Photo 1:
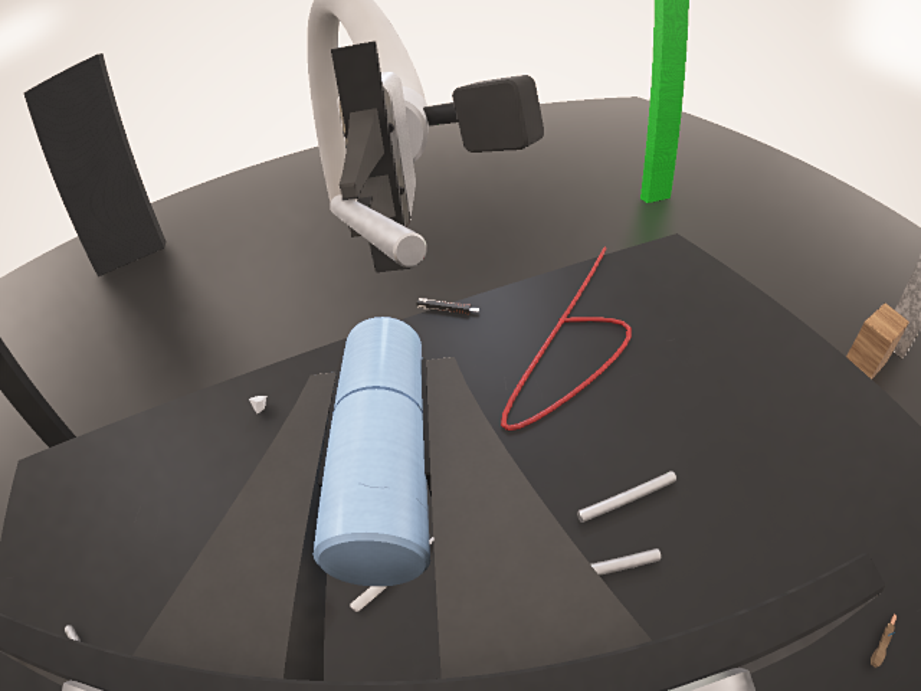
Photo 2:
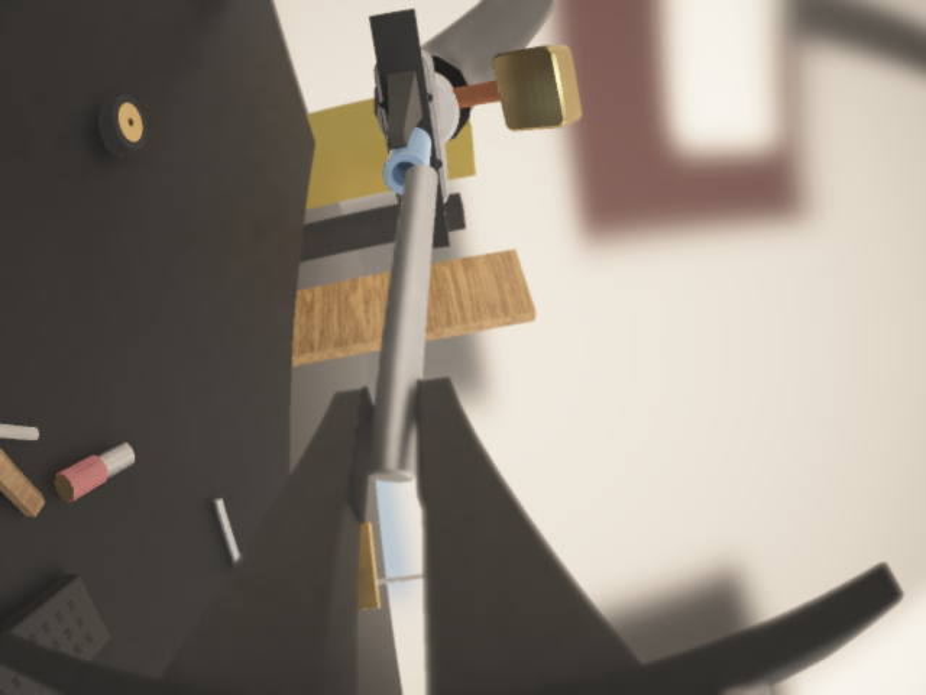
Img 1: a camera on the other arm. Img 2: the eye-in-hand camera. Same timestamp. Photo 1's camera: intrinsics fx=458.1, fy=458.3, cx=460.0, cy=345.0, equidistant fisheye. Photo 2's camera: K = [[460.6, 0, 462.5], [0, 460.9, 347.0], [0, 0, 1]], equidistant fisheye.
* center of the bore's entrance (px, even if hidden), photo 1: (383, 348)
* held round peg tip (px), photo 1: (411, 250)
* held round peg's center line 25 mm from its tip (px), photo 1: (381, 231)
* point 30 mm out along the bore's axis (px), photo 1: (389, 279)
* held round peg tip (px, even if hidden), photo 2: (421, 175)
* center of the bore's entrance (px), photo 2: (405, 174)
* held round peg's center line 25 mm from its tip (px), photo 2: (413, 240)
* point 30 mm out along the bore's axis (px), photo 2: (398, 203)
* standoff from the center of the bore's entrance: 28.6 mm
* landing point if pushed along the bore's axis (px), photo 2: (425, 152)
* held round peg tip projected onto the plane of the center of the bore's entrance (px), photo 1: (410, 311)
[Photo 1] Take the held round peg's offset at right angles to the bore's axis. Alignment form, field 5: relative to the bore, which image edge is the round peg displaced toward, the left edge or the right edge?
Right edge
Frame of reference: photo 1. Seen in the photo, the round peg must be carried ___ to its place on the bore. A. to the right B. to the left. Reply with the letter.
B
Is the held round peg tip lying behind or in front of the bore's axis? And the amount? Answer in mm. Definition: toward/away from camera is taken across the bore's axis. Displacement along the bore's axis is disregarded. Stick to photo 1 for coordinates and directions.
9.1 mm in front
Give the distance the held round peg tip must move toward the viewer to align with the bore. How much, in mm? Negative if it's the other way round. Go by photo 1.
-9.1
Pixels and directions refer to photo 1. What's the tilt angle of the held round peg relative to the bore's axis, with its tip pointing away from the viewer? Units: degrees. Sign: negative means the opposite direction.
-12
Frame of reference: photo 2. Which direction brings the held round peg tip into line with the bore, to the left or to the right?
left
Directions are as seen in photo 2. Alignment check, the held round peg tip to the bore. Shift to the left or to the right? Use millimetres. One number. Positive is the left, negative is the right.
5.1
